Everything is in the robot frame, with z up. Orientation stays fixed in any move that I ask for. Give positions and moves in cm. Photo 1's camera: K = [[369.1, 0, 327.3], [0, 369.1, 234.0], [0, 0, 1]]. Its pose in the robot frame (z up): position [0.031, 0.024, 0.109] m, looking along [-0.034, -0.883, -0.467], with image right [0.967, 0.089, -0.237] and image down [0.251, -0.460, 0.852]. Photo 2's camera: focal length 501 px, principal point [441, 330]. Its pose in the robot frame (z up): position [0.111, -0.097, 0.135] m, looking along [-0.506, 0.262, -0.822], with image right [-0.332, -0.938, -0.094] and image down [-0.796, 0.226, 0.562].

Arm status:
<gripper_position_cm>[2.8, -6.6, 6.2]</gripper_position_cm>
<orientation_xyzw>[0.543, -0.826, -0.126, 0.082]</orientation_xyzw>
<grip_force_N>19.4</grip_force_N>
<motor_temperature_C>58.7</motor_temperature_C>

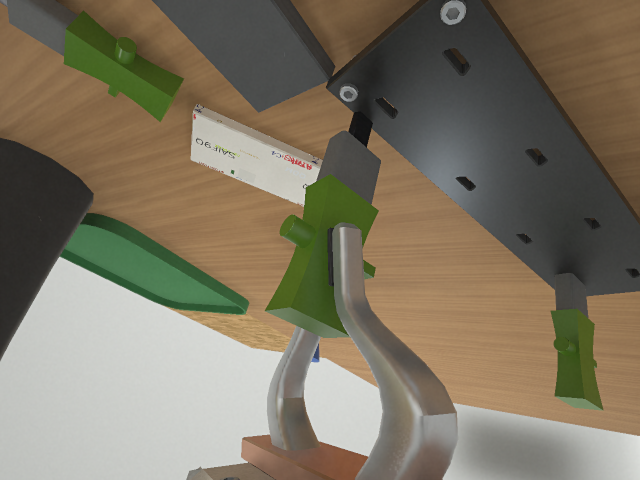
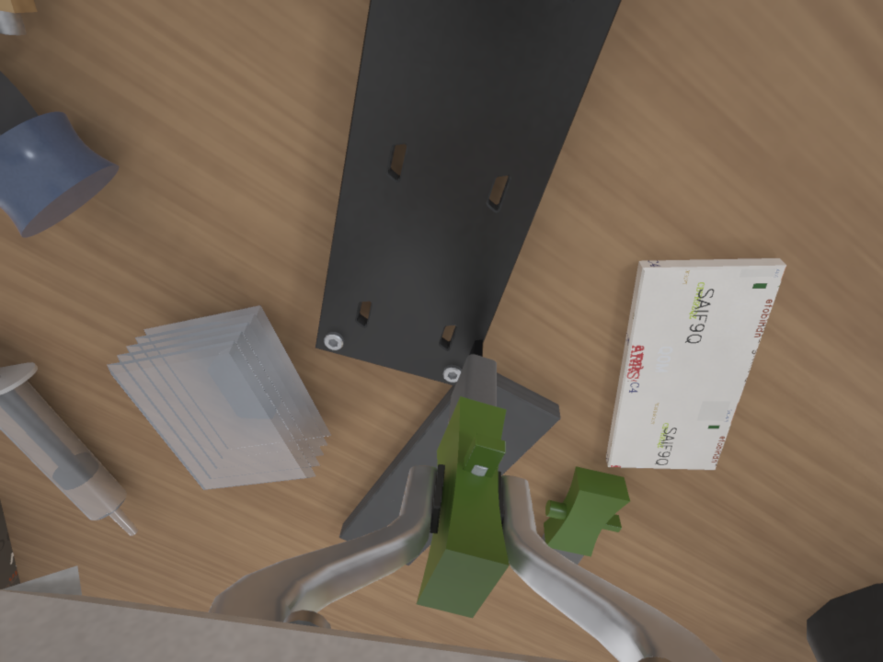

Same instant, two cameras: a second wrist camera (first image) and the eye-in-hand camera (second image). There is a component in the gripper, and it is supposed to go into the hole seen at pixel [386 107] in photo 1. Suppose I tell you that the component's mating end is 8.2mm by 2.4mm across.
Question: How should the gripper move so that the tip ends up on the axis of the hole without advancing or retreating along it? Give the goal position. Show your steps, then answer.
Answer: Now at [2.8, -6.6, 6.2]
Move by [0.6, 0.7, 0.0]
x: 2.8 + 0.6 = 3.4
y: -6.6 + 0.7 = -5.9
z: 6.2 + 0.0 = 6.2
=> [3.4, -5.9, 6.2]
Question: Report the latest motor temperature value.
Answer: 58.7 C
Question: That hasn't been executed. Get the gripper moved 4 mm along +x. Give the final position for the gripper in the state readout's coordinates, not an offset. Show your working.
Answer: Now at [2.8, -6.6, 6.2]
Move by [0.4, 0.0, 0.0]
x: 2.8 + 0.4 = 3.2
y: -6.6 + 0.0 = -6.6
z: 6.2 + 0.0 = 6.2
=> [3.2, -6.6, 6.2]
